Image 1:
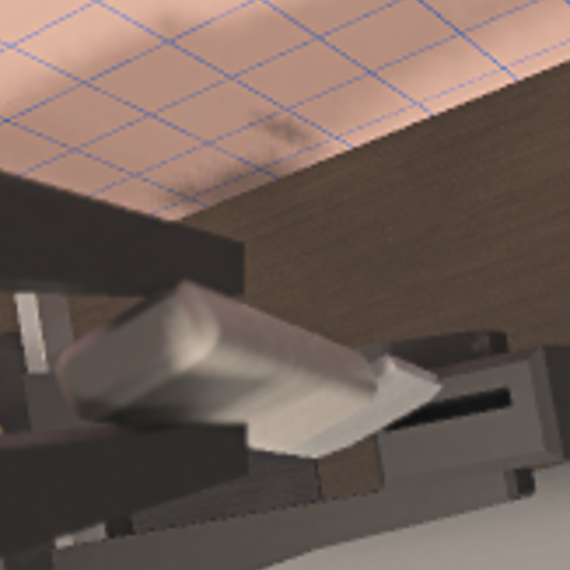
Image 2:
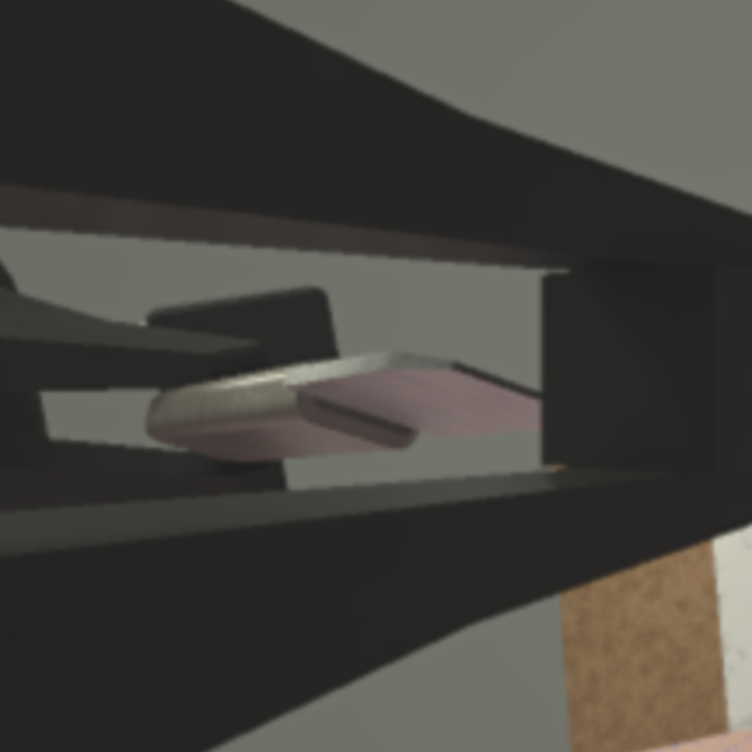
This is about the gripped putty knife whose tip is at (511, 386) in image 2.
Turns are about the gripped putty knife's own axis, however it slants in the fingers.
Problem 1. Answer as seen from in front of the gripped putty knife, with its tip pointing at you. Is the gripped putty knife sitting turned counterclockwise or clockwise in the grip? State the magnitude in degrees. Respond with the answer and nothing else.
clockwise, 29°

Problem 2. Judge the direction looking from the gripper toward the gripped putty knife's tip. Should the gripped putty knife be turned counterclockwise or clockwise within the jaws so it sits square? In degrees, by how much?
clockwise, 29°

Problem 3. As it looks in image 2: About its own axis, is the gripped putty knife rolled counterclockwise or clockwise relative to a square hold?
clockwise
